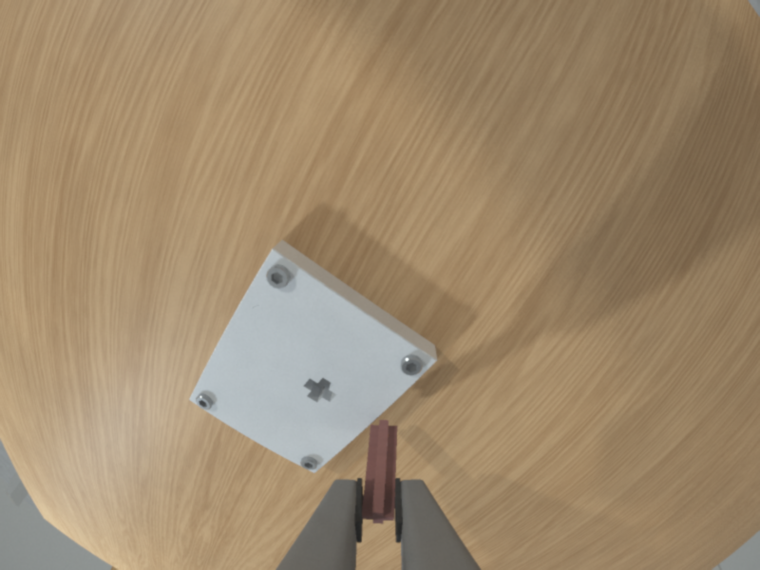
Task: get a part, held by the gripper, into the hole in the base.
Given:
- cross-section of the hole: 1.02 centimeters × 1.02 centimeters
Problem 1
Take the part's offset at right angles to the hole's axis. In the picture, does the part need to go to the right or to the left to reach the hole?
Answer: It needs to go to the left.

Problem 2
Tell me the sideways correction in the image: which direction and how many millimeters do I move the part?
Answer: Left, 23 mm

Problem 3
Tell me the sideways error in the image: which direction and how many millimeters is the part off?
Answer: Right, 23 mm

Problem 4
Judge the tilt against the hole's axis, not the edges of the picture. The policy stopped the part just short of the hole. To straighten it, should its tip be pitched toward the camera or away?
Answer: Its tip should be pitched away from the camera.

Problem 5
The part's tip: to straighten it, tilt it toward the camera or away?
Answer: Away, by 8.6°.

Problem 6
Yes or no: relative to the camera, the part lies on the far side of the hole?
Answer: Yes

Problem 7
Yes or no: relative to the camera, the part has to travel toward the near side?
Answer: Yes
